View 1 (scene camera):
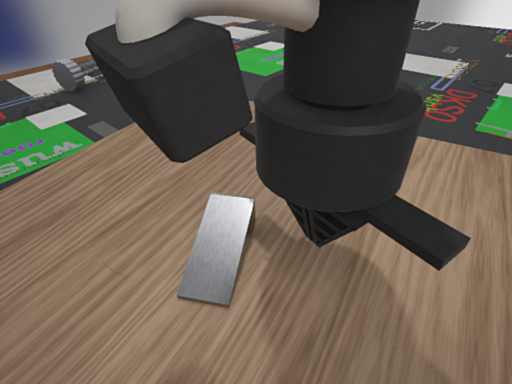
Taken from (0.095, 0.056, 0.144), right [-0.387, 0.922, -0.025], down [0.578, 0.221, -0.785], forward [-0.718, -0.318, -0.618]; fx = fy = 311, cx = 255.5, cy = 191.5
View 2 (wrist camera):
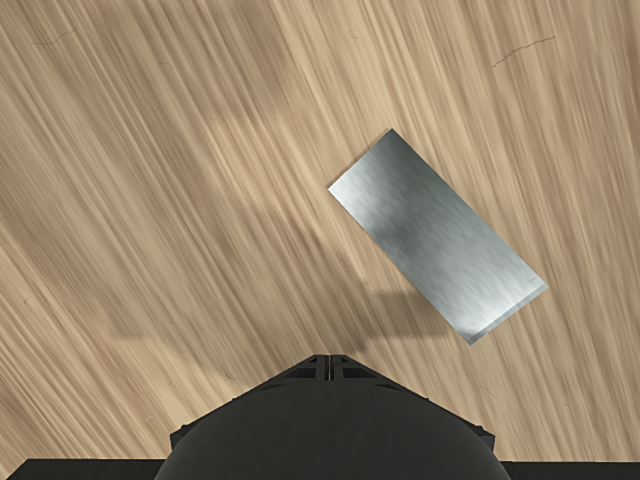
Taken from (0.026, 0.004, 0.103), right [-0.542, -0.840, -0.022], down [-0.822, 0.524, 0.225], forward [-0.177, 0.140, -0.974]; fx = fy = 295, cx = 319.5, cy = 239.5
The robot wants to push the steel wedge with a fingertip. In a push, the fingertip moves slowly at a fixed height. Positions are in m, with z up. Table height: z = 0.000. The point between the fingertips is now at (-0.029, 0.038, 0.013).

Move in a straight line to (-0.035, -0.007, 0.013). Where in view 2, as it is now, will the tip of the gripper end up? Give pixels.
(453, 312)

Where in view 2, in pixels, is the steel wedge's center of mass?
(440, 249)

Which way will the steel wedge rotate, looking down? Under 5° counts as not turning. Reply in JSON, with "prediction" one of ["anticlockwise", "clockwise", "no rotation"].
{"prediction": "anticlockwise"}

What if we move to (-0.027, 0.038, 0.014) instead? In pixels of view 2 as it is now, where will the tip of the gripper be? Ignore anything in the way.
(326, 360)

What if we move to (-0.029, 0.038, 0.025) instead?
(329, 387)
